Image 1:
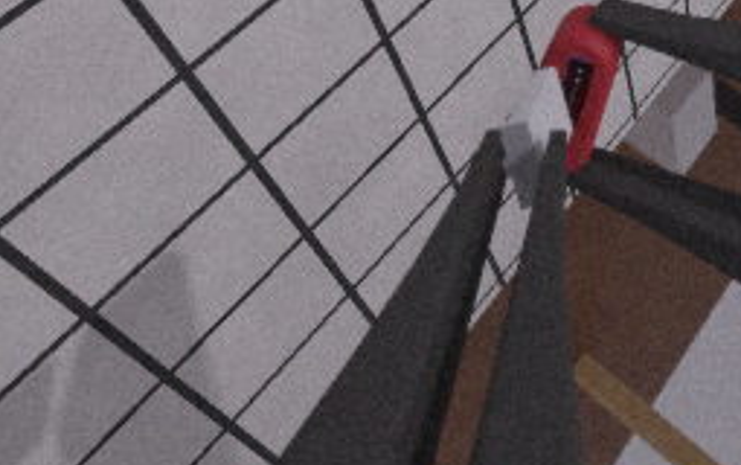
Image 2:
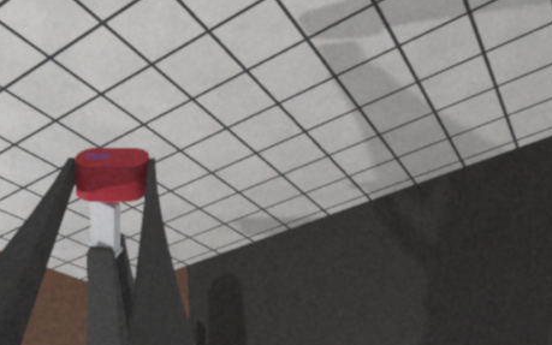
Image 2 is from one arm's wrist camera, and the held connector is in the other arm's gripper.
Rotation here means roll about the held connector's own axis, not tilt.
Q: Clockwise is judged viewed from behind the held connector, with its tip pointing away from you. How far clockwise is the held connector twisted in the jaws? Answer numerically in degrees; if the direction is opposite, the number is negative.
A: -15
